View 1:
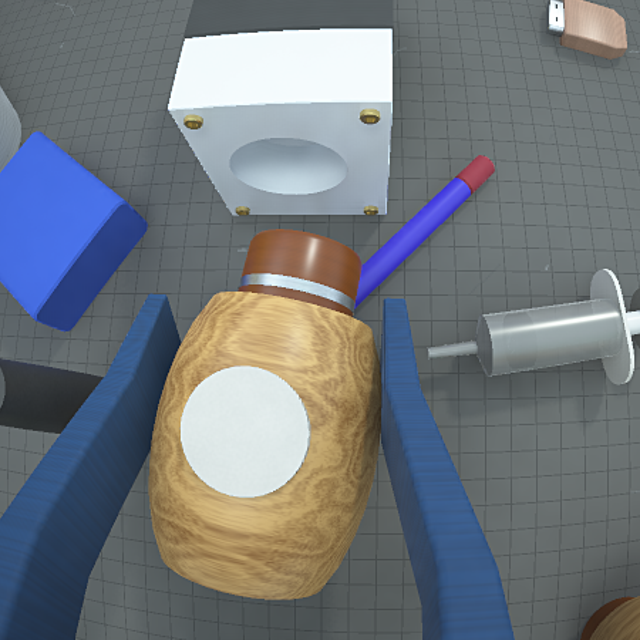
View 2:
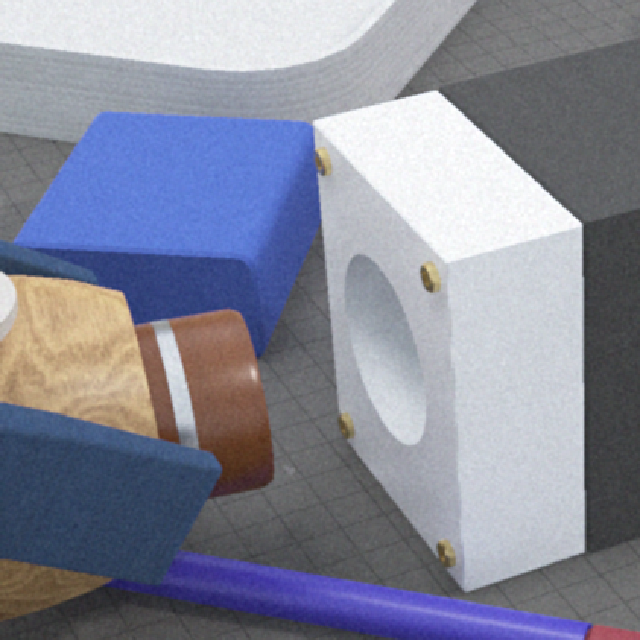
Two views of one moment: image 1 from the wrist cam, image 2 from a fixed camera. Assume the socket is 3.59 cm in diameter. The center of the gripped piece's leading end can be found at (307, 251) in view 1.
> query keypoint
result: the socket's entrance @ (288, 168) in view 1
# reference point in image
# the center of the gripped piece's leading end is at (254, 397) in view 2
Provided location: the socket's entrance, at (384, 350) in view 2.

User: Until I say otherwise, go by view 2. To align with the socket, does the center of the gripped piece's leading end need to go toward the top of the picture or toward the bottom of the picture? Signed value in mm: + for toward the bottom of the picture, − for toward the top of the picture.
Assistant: -1.5
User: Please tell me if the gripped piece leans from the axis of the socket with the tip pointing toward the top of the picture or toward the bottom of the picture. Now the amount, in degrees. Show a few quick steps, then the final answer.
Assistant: Tip at (254, 397)
20 mm back along its center line: (138, 419)
If it were straight, that would be at (143, 429)
The difference has a component of 11.2 px toward the top of the picture
At about 5.91 px/mm, that's 11.2 / 5.91 = 1.9 mm
Its back end leans asin(1.9 / 20) = 5° that way, so its tip points toward the bottom of the picture
Final answer: down, 5 degrees
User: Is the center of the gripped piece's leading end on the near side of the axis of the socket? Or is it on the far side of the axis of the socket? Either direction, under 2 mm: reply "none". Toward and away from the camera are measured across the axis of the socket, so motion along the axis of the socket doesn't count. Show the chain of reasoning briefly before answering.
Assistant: View 2: tip at (254, 397), socket at (384, 350)
View 1: tip at (307, 251), socket at (288, 168)
Let g be the gap along the axis, d the offset away from view 2's camera, and s the offset downward in view 2
s ≈ 1.5 mm
In view 2 it looks 23.7 mm out along the axis: 0.95 g + 0.31 d = 23.7
In view 1 it looks 6.9 mm across the axis (right is positive): -0.7 d + 0.72 s = 6.9
Solving: g = 27.7 mm, d = -8.3 mm
Final answer: near side
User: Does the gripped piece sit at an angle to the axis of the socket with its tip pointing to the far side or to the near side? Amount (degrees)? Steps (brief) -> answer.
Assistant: If it were straight, the gripped piece would be seen about 76° from end-on
It's seen about 84° from end-on
Its back end leans 84 - 76 = 8° to the far side, so its tip points to the near side
Final answer: near side, 8 degrees
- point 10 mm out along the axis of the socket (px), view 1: (285, 198)
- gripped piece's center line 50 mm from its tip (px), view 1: (267, 432)
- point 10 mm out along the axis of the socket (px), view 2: (333, 365)
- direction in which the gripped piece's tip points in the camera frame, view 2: [0.95, -0.20, 0.24]
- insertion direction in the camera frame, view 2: [0.89, -0.29, 0.36]
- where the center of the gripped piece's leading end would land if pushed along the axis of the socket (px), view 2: (400, 354)
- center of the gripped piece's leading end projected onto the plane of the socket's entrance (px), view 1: (312, 162)
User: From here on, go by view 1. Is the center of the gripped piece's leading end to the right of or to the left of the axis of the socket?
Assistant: right
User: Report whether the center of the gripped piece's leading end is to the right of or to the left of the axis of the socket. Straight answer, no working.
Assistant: right
